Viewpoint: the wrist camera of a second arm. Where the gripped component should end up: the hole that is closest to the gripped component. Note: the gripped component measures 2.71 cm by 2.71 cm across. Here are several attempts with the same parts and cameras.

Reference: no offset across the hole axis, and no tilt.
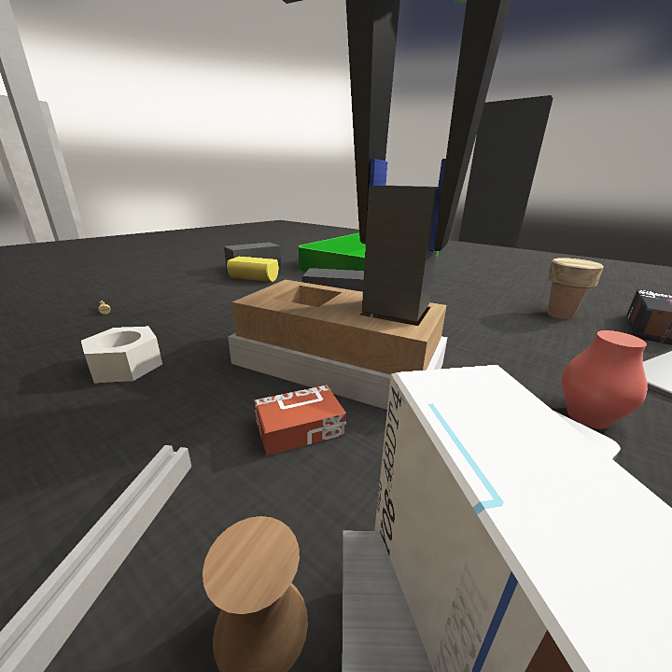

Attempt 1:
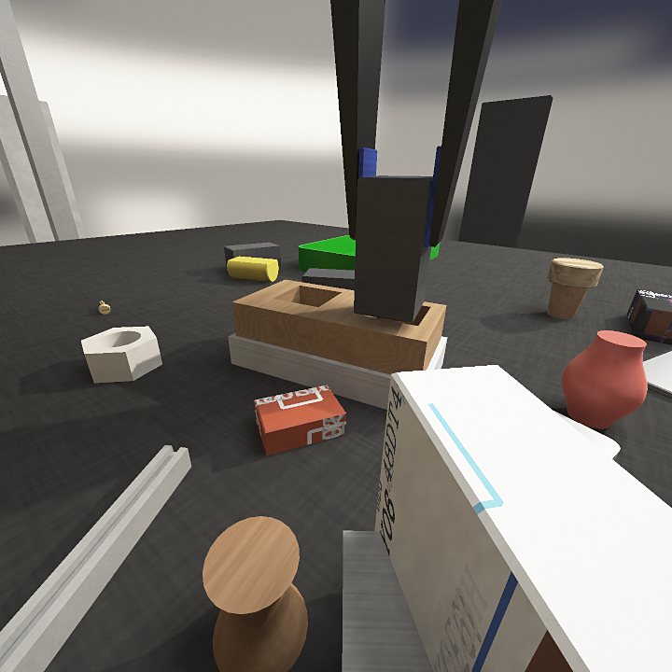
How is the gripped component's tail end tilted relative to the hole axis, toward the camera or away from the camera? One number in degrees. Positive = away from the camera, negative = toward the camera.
-2.5
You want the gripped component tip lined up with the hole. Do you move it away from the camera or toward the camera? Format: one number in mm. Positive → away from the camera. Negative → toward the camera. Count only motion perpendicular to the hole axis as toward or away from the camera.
9.2
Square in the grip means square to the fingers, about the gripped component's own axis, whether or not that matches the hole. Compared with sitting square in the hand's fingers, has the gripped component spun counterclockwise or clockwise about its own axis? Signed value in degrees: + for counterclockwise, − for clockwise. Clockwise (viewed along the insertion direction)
-0.1
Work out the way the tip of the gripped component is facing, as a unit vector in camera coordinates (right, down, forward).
[0.00, 0.89, 0.46]

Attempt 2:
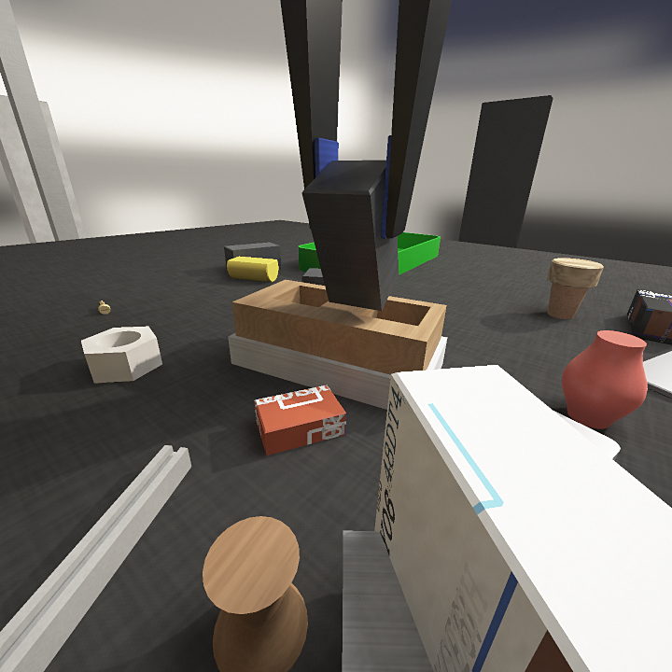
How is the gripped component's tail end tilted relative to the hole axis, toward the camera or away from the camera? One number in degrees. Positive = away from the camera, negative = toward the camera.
-23.8
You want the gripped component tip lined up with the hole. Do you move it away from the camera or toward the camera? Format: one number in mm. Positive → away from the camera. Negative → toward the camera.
-0.4
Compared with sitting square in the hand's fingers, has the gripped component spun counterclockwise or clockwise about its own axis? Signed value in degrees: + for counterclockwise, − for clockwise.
0.1
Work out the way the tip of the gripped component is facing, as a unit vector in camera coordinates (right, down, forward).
[0.17, 0.67, 0.73]

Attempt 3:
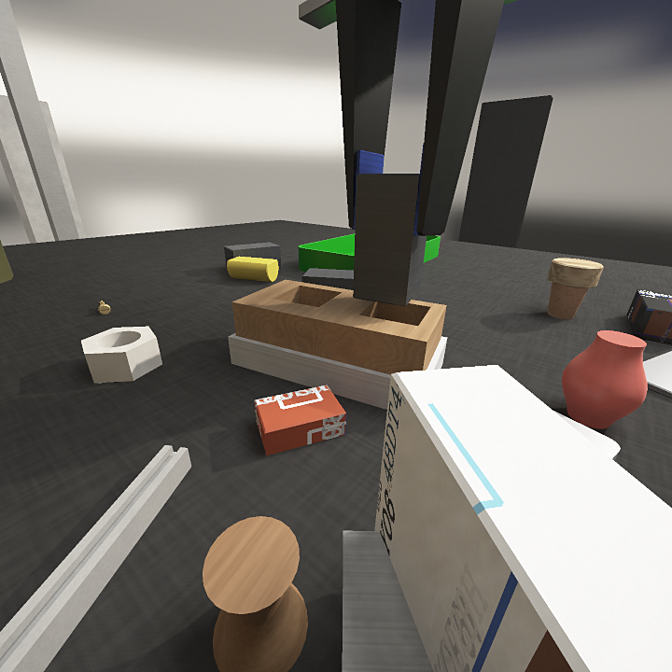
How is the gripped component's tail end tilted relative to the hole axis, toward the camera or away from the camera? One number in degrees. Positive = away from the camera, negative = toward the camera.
-0.3
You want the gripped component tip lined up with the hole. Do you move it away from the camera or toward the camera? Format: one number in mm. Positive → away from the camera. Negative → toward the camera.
-6.7
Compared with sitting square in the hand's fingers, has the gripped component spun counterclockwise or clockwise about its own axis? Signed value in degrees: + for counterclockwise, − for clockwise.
19.3
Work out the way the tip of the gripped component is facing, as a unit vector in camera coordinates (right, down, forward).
[-0.01, 0.91, 0.42]

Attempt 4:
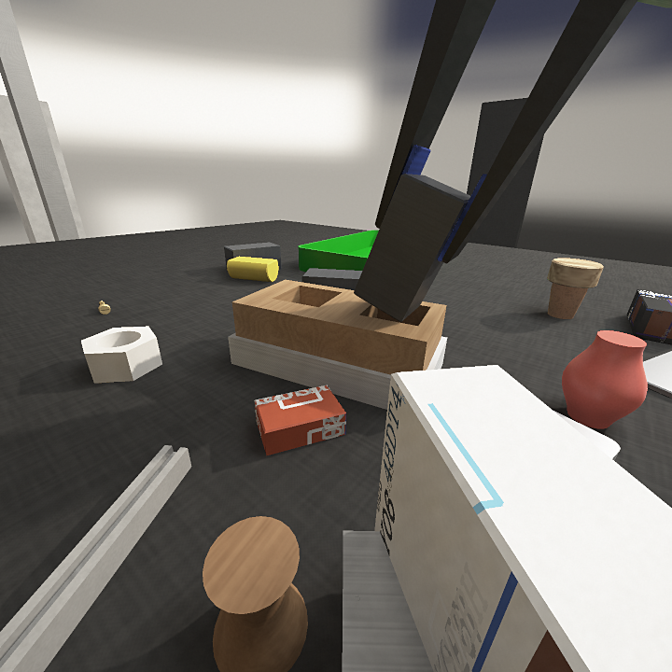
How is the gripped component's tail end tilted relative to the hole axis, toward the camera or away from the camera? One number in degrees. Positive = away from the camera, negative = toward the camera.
-7.2
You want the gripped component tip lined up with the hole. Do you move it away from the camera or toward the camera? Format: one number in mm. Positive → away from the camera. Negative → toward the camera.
-1.0
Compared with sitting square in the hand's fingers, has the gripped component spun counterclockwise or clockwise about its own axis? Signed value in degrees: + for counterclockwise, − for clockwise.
0.0
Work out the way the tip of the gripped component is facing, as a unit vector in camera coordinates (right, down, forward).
[-0.31, 0.77, 0.55]

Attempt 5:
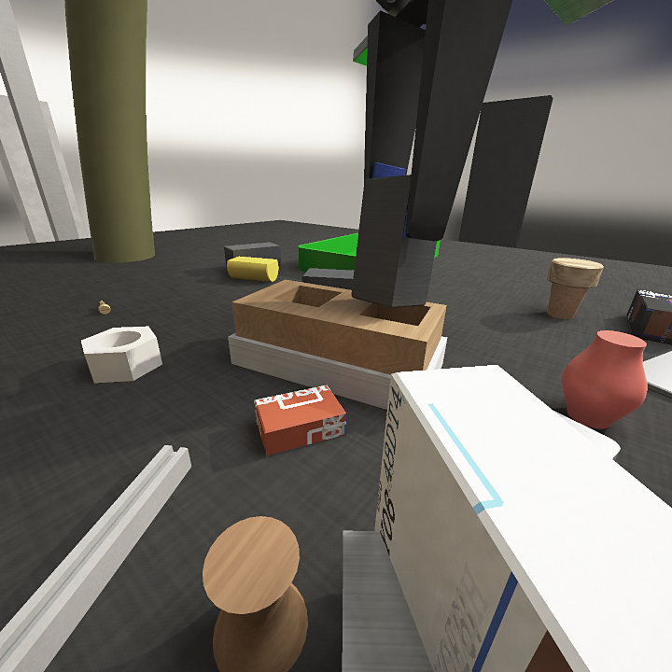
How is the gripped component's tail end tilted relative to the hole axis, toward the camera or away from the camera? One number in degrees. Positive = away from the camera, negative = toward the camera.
10.3
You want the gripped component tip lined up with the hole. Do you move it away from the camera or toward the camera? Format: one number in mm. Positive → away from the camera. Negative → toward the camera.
-3.3
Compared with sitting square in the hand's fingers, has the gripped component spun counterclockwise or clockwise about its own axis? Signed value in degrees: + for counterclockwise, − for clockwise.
18.6
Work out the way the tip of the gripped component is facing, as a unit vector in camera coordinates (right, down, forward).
[-0.10, 0.96, 0.26]

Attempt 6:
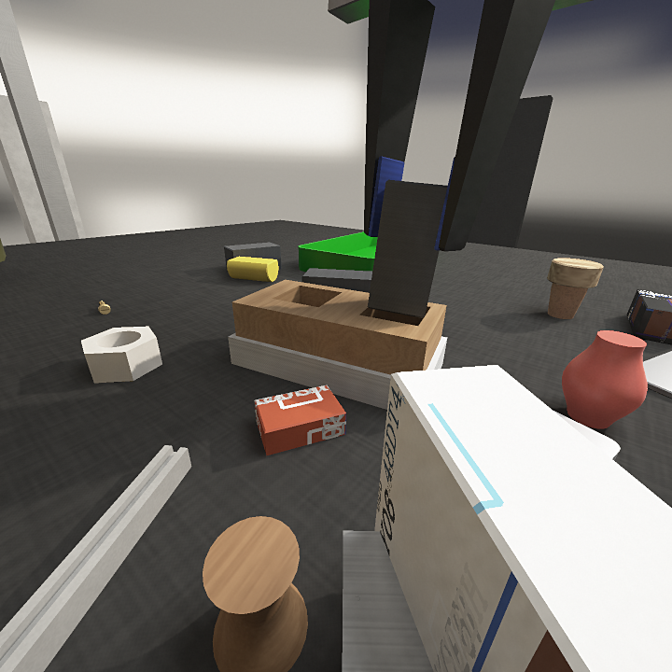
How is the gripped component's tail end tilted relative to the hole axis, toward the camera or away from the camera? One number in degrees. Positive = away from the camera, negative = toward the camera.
3.1
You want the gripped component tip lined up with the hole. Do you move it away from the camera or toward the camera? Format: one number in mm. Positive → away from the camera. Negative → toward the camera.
-2.1
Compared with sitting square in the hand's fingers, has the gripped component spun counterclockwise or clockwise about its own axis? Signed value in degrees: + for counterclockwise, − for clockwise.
29.7
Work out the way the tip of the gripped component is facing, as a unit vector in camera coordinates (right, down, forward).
[-0.10, 0.92, 0.38]

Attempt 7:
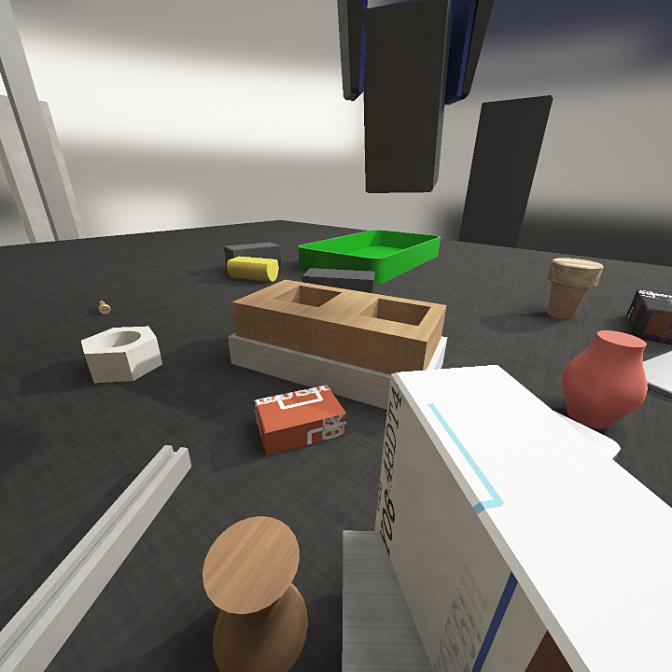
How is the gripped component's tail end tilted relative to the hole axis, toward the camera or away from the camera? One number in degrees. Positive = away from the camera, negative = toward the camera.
-8.3
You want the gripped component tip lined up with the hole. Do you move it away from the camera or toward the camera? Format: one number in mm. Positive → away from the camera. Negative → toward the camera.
-1.2
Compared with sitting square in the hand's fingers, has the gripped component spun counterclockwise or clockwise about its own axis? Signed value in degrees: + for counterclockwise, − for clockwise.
-25.8
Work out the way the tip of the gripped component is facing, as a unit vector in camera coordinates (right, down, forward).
[0.07, 0.84, 0.53]
